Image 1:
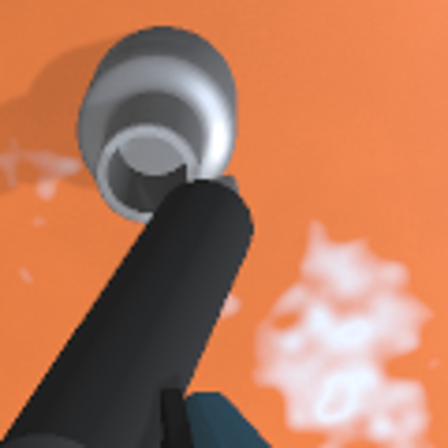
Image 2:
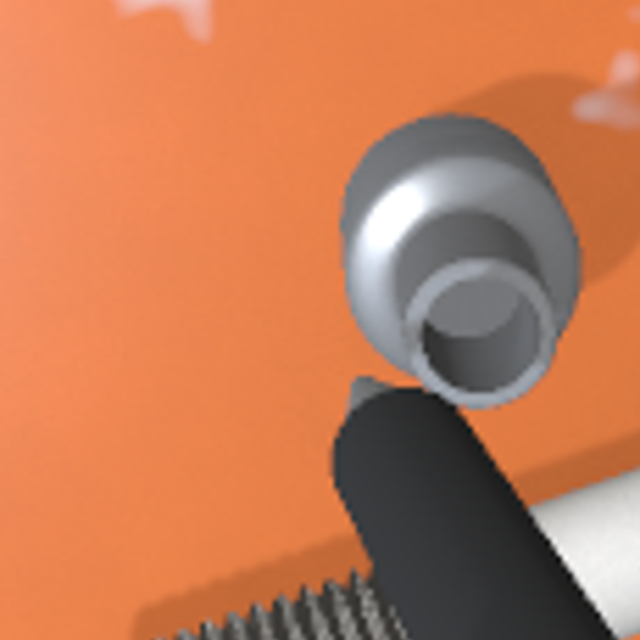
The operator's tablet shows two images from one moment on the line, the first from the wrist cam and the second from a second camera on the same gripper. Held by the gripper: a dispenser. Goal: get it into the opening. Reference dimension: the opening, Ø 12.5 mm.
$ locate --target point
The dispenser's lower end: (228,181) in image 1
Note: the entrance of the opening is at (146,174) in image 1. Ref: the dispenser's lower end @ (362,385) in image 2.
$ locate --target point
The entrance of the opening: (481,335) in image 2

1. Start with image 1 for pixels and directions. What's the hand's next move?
Swing the dispenser's rear end 8 degrees right, pivoting on its leading end. Move the dispenser 12.4 mm left and 3.2 mm farther from the camera. Then guide it straight in.
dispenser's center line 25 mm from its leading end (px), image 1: (199,235)
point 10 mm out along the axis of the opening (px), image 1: (142,194)
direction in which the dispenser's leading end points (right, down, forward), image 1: [0.27, -0.27, 0.92]
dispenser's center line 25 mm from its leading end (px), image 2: (411,471)
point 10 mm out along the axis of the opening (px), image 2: (489,364)
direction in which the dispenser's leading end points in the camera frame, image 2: [-0.27, -0.29, 0.92]
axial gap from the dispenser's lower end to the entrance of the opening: 8.9 mm
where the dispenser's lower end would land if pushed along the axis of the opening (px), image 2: (359,359)
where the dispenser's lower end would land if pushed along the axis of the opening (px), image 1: (229,164)
